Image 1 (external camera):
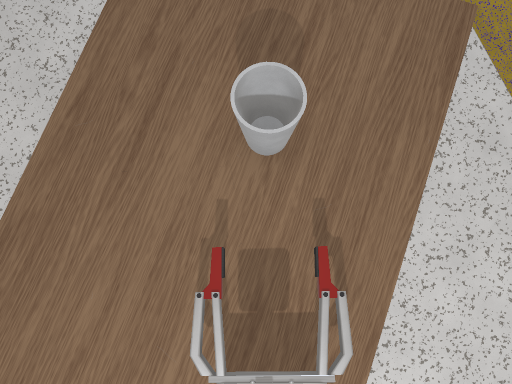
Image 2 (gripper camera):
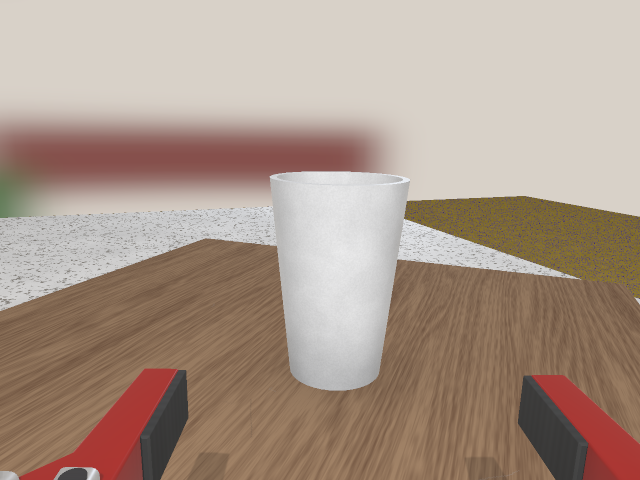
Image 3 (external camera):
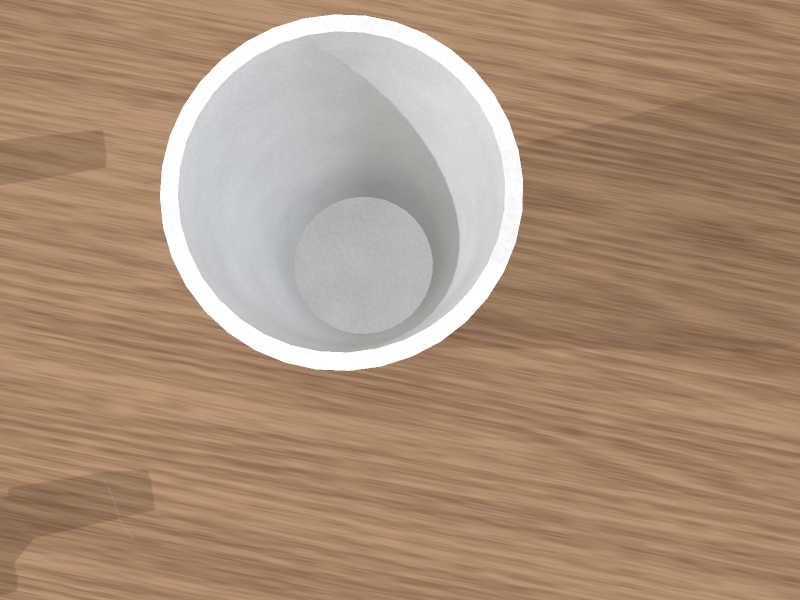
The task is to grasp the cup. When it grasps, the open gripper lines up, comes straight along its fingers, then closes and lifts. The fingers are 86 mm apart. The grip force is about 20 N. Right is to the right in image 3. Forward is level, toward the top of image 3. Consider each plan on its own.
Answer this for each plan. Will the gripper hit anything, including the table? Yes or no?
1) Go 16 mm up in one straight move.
No
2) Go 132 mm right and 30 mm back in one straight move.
Yes
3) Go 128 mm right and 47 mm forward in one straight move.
Yes
